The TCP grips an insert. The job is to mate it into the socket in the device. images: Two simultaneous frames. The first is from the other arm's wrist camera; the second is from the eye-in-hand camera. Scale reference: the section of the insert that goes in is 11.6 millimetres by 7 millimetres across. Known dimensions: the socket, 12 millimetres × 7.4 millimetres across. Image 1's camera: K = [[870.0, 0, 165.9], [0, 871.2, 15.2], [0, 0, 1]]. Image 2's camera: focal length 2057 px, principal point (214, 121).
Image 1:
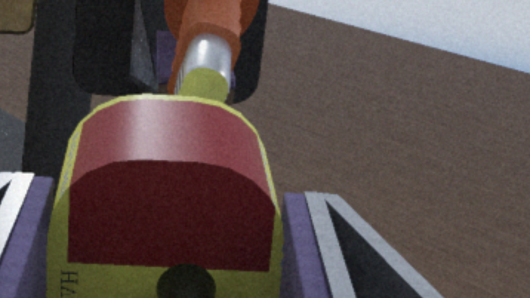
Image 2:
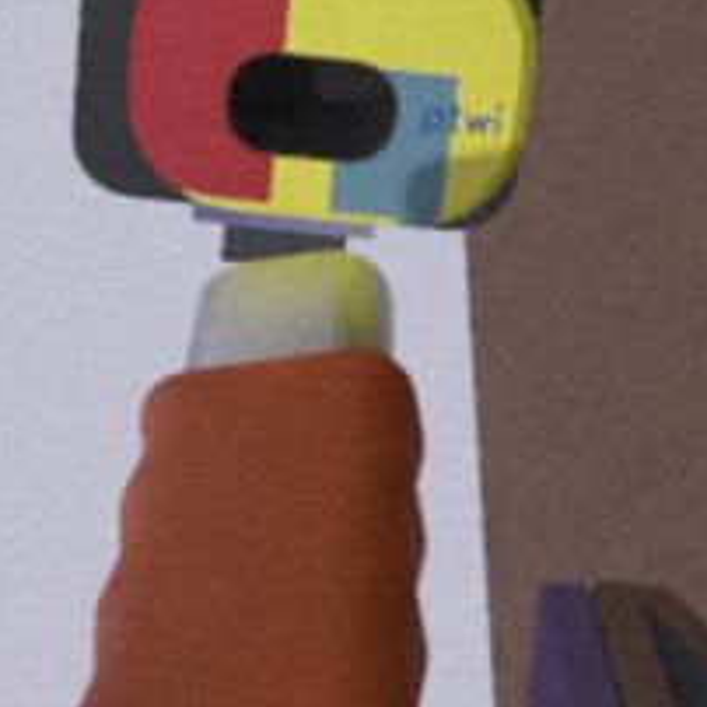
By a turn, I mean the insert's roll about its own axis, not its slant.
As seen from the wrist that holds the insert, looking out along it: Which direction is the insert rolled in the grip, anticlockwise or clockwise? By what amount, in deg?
Anticlockwise, 14.3°
